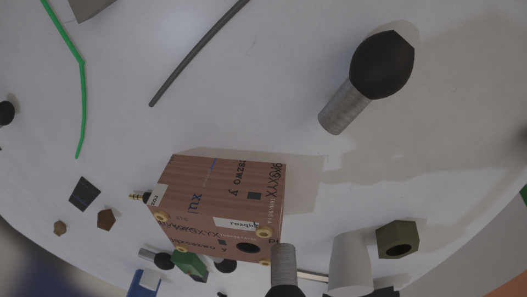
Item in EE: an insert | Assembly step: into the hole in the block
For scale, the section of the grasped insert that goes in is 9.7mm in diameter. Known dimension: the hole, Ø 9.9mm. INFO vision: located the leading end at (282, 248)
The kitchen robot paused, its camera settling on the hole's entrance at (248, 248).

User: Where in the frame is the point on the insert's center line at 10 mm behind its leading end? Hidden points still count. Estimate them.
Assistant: (283, 271)
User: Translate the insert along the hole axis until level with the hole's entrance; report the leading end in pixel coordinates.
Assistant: (283, 241)
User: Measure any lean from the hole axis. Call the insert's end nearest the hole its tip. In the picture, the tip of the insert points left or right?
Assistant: left
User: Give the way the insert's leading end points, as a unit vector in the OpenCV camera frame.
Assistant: [0.00, -0.67, 0.74]
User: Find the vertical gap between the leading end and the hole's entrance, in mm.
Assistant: 3.0
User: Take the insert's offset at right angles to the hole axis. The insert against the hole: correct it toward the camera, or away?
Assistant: away
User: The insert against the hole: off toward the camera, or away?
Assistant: toward the camera
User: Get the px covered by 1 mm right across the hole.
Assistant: 2.3
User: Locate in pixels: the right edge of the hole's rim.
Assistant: (259, 249)
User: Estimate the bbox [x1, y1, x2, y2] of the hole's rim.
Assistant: [237, 243, 259, 252]
